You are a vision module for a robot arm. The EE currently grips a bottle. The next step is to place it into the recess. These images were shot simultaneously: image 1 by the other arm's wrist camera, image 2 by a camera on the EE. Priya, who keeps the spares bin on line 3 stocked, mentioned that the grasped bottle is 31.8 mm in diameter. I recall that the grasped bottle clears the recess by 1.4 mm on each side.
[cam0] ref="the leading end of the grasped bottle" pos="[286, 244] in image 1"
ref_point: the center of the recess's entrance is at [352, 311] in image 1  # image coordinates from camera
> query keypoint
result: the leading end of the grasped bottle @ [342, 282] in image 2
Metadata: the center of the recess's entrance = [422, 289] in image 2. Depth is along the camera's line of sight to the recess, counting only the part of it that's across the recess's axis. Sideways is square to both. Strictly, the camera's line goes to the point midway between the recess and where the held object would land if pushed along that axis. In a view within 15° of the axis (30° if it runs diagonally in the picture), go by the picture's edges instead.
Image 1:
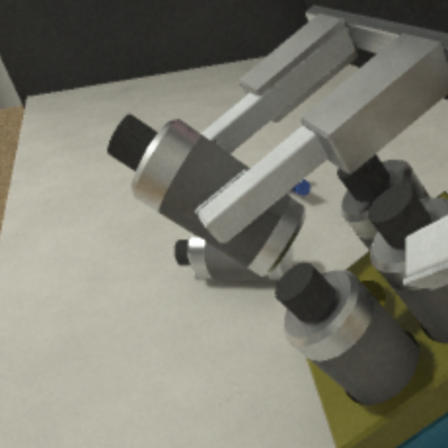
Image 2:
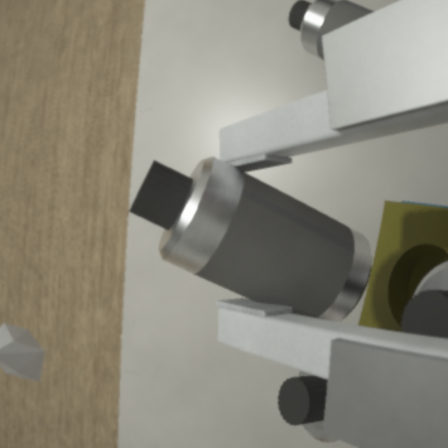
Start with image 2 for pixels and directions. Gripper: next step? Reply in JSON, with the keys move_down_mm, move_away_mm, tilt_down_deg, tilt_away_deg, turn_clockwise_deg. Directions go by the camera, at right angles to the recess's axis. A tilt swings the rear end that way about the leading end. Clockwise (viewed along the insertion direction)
{"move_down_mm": 1.2, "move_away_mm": -0.4, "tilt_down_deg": 18, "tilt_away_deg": -13, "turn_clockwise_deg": 0}
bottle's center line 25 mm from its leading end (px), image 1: [229, 206]
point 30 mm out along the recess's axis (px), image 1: [311, 268]
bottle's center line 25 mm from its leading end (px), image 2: [275, 250]
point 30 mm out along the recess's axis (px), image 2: [373, 287]
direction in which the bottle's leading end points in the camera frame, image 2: [0.90, 0.44, 0.08]
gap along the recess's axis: 44.6 mm
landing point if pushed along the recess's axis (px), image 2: [421, 286]
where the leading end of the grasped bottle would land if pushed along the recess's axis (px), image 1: [350, 310]
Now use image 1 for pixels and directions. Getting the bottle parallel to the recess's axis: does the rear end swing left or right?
right
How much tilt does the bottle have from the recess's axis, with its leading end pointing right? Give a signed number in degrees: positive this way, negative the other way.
13
